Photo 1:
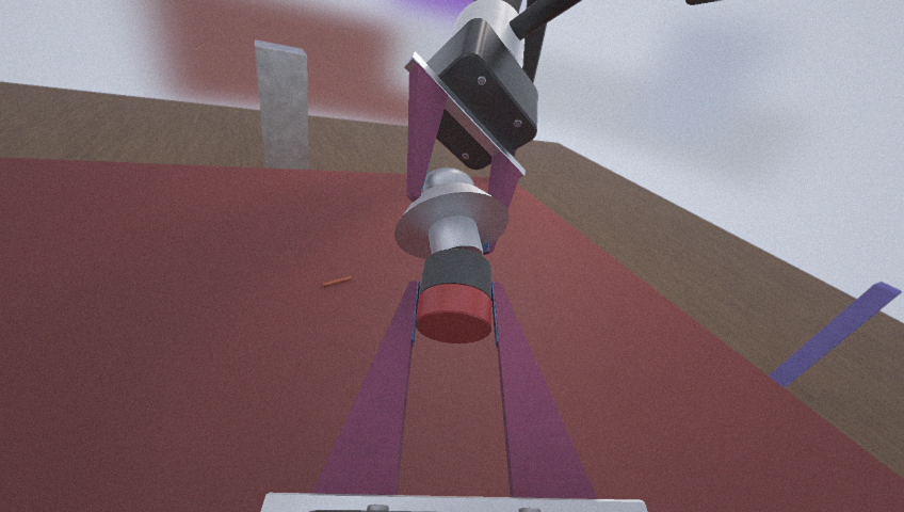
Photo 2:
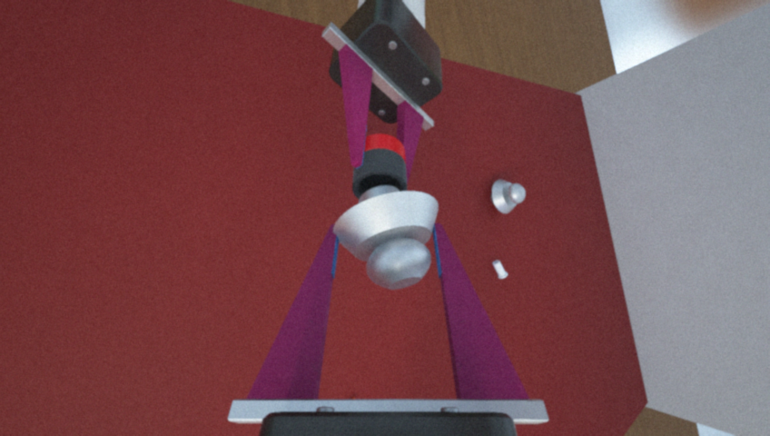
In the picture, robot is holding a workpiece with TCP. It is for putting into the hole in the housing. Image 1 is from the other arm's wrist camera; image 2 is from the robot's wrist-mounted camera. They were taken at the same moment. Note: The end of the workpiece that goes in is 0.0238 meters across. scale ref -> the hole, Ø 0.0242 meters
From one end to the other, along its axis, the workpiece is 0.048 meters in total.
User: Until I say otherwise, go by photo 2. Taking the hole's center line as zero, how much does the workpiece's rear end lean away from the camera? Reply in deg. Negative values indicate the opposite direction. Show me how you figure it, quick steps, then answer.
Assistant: Tip at (379, 198)
30 mm back along its center line: (394, 247)
If it were straight, that would be at (378, 246)
The difference has a component of 2.5 px farther from the camera
At about 0.96 px/mm, that's 2.5 / 0.96 = 2.6 mm
Its rear end leans asin(2.6 / 30) = 5° that way, so its tip points closer to the camera
Final answer: 5
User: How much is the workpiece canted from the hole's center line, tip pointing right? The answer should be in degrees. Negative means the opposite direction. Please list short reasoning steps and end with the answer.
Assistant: Tip at (379, 198)
30 mm back along its center line: (394, 247)
If it were straight, that would be at (378, 246)
The difference has a component of 15.2 px right
At about 2.04 px/mm, that's 15.2 / 2.04 = 7.5 mm
Its rear end leans asin(7.5 / 30) = 14° that way, so its tip points left
Final answer: -14
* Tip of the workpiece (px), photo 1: (458, 258)
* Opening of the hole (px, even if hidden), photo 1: (457, 268)
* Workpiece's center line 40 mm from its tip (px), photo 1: (444, 192)
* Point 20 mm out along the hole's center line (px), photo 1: (459, 234)
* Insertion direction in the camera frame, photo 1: [-0.07, 0.80, -0.59]
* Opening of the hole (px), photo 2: (379, 190)
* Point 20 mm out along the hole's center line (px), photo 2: (379, 220)
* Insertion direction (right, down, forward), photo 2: [0.00, -0.83, 0.56]
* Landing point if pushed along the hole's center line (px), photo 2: (379, 190)
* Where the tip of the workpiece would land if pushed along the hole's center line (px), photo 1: (457, 268)
